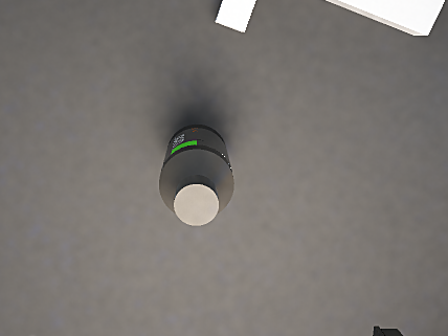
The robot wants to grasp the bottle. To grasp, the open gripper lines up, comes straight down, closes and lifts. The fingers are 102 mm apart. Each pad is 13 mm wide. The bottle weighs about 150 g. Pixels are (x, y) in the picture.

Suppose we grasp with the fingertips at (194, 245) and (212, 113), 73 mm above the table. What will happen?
It's held firmly, and lifts cleanly.
